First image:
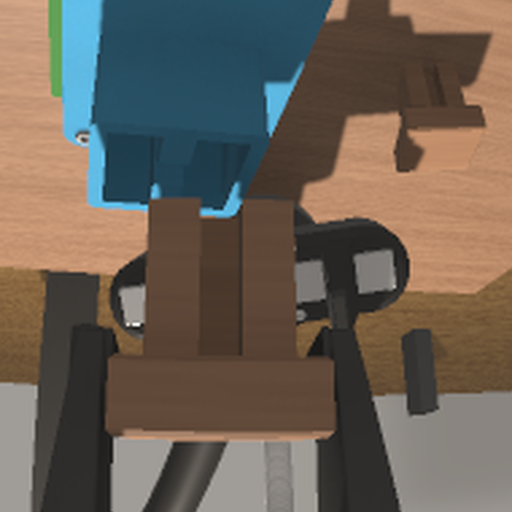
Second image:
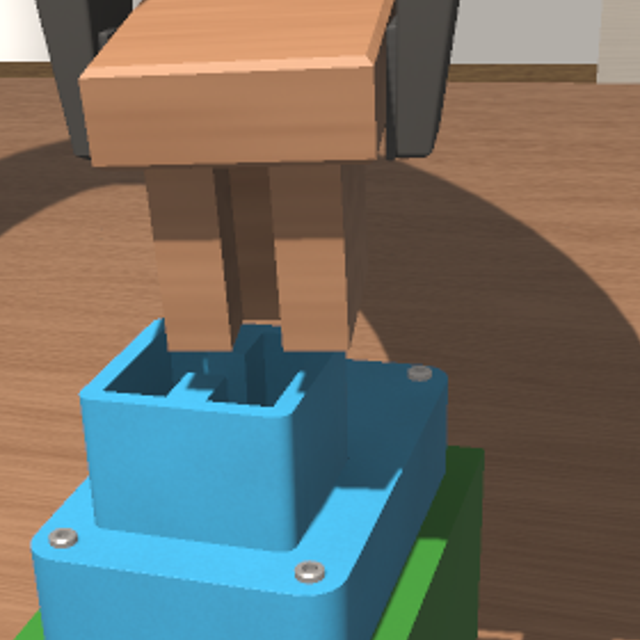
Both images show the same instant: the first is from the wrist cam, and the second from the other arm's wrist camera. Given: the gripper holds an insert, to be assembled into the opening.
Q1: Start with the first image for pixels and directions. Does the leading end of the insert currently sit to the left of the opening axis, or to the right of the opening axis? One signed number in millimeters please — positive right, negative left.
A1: 9.5

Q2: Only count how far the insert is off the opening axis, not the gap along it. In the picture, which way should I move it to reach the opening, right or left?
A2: left

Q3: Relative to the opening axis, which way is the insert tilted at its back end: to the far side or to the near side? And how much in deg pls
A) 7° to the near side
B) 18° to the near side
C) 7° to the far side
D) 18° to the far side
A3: C

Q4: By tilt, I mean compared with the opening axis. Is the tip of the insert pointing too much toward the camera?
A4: Yes

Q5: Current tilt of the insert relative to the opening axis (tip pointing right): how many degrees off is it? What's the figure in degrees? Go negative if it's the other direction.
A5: 1

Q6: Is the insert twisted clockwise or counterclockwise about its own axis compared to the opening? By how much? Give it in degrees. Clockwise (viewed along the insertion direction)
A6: Counterclockwise, 8°

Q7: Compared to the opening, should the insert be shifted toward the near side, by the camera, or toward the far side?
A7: Toward the near side, 1.9 mm.

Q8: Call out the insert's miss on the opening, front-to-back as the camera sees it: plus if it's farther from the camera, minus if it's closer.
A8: +1.9 mm

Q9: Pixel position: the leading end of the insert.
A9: (218, 223)

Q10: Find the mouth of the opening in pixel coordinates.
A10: (170, 175)

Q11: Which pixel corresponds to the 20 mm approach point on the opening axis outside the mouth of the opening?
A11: (169, 265)

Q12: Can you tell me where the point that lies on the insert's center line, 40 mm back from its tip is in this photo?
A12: (215, 426)

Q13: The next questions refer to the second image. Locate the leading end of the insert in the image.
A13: (272, 307)

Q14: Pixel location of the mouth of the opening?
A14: (216, 363)

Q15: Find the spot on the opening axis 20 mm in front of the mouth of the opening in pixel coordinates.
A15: (208, 239)

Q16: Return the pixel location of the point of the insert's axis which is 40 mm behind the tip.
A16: (249, 37)

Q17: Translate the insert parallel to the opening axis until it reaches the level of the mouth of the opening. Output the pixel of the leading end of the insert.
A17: (274, 369)

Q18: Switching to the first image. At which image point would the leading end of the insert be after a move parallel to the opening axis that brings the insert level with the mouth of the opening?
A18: (217, 179)

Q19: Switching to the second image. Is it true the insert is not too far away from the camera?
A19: Yes
